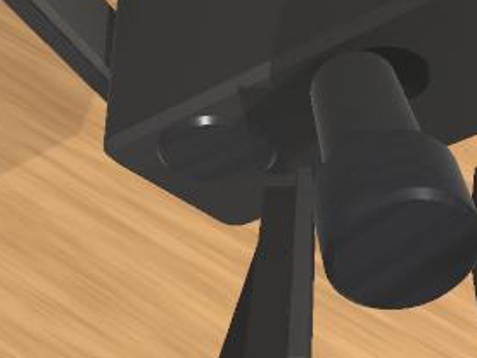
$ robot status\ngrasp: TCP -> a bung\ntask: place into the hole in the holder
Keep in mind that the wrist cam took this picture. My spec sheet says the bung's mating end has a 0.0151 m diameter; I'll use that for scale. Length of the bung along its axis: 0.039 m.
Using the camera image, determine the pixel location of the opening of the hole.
x=382, y=77
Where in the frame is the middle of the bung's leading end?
x=353, y=88
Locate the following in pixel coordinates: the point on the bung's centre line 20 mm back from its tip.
x=378, y=167
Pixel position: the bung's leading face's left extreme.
x=310, y=94
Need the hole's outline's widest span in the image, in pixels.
98
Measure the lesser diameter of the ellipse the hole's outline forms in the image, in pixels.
59
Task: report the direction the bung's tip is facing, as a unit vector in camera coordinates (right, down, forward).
[-0.18, -0.67, 0.72]
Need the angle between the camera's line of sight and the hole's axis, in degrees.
53
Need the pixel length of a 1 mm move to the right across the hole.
6.3
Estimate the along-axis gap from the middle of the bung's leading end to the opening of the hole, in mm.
4
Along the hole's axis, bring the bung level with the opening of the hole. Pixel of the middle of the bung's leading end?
x=353, y=70
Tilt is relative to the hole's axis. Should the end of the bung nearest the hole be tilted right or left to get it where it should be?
right
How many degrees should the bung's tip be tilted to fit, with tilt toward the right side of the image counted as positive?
9°
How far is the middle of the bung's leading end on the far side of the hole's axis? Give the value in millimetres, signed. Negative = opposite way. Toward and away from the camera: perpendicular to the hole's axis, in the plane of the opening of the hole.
-2
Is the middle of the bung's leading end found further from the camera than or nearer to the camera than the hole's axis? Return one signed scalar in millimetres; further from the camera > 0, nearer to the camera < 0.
-2
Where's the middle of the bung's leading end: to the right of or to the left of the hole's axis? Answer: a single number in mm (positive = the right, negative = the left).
-5
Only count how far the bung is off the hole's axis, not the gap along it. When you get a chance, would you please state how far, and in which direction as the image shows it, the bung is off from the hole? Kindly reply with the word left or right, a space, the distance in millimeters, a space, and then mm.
left 5 mm
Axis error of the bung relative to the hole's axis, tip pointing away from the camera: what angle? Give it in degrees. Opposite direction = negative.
20
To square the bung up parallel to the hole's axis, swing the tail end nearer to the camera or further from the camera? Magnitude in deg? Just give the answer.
20° further
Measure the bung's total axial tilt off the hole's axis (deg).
21
